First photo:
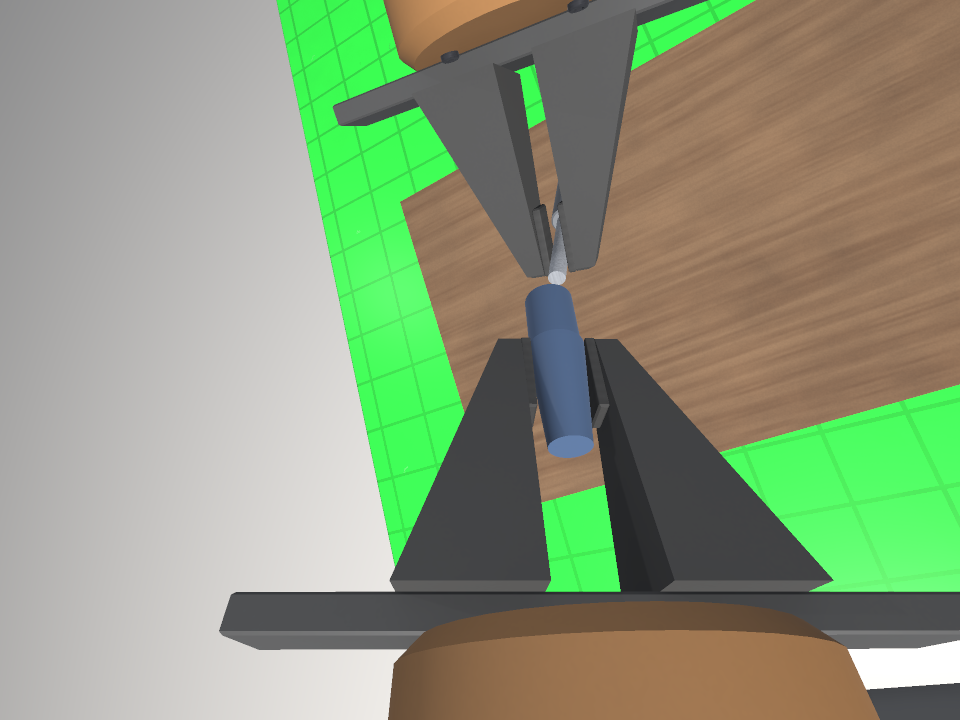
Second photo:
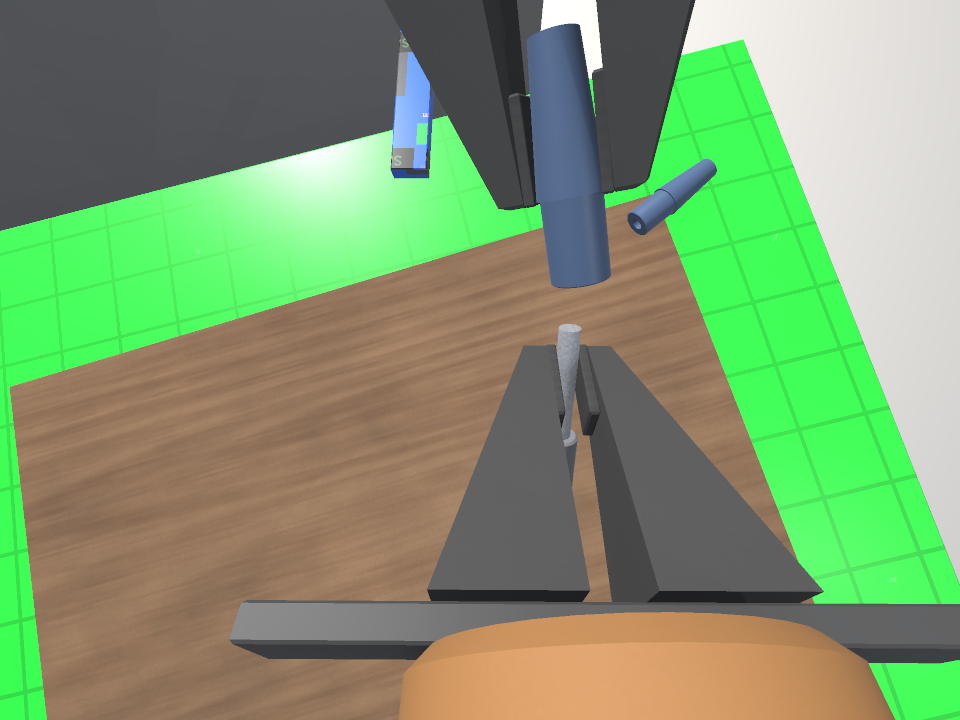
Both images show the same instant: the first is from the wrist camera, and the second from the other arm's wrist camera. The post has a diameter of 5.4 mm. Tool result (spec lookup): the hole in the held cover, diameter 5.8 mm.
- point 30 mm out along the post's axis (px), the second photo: [582, 195]
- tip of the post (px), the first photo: [556, 278]
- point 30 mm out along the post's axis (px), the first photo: [546, 351]
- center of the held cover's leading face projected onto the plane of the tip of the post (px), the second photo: [575, 330]
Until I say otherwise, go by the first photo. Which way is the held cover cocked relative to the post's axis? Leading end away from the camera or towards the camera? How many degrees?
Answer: away, 0.6°
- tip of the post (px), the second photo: [570, 327]
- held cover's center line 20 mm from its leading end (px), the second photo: [570, 186]
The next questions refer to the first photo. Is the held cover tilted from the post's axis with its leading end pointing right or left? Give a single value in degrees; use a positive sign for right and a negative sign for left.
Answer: -11.6
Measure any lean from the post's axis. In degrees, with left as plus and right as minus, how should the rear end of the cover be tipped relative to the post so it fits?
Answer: +11.6°
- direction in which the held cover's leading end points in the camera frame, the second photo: [0.19, 0.91, 0.37]
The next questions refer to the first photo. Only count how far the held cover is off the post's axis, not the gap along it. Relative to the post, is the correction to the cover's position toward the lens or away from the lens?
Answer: Away from the lens
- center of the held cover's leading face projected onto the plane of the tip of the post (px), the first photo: [552, 274]
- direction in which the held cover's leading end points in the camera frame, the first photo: [0.00, -0.76, 0.65]
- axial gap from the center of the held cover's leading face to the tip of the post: 12.3 mm
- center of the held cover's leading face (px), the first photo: [548, 301]
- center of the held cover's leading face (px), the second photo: [580, 279]
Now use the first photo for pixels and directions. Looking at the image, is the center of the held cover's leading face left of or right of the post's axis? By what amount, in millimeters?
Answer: left, 1.5 mm
